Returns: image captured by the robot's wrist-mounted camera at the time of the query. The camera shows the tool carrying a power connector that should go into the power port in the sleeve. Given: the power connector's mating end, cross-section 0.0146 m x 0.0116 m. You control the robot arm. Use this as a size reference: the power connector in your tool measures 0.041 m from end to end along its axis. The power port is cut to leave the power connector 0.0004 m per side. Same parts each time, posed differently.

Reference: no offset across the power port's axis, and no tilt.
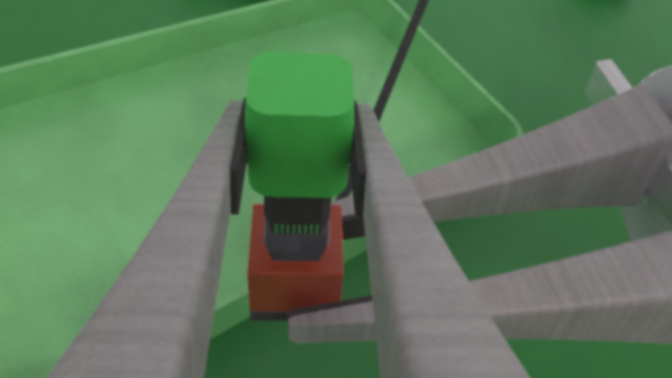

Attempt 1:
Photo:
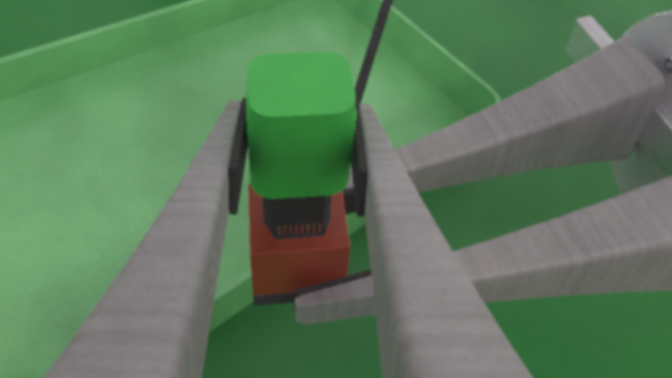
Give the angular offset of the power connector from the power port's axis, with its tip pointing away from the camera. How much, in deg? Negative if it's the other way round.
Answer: 0
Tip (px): (297, 211)
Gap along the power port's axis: 0.06 cm

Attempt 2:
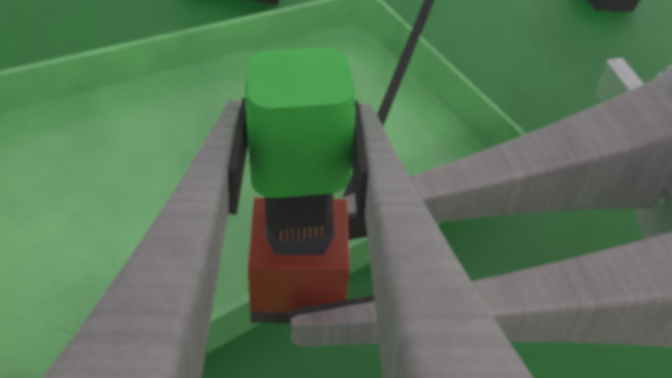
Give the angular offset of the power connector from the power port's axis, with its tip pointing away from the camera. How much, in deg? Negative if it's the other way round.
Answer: -1
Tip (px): (298, 217)
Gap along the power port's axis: 0.25 cm

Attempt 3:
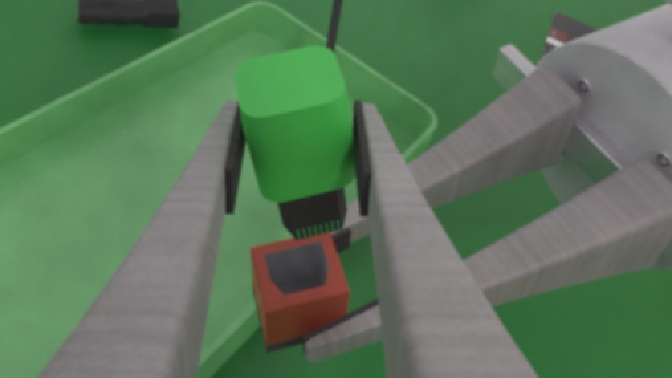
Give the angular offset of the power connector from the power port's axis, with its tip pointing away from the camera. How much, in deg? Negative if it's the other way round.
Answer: -2
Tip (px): (314, 214)
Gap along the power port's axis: 3.00 cm

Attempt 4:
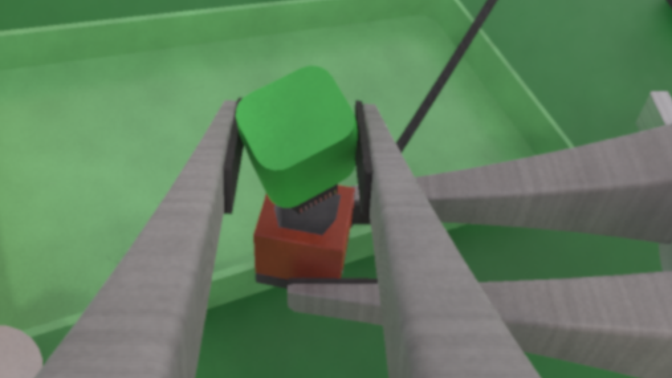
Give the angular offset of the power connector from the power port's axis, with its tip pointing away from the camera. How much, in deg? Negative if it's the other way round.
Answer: +20
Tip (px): (306, 182)
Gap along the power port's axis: 1.11 cm

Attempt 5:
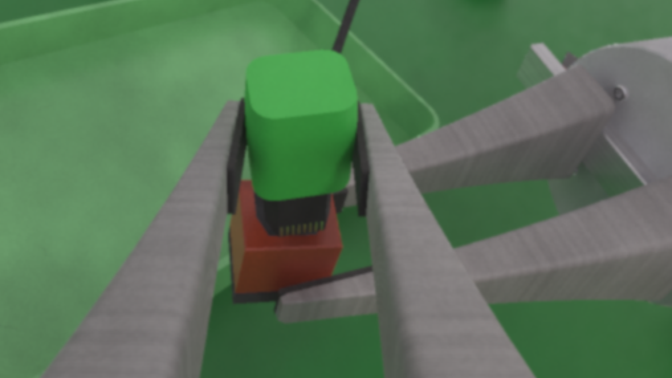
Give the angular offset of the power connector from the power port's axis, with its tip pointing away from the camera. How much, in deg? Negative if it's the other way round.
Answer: +4
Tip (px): (297, 211)
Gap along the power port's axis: 0.13 cm

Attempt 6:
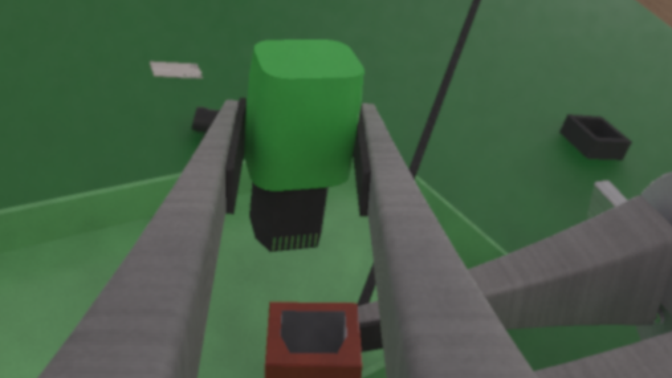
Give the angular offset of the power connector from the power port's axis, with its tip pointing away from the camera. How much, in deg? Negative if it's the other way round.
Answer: 0
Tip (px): (287, 232)
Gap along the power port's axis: 2.99 cm

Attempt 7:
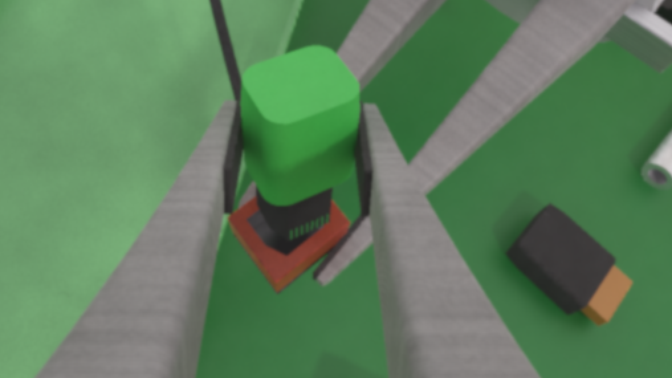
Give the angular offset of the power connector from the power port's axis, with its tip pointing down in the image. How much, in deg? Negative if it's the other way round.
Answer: +21
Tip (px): (297, 211)
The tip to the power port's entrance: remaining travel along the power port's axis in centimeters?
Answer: Hard to tell from nearly end-on: probably 0.00 to 0.80 cm. A look from the side would settle it.
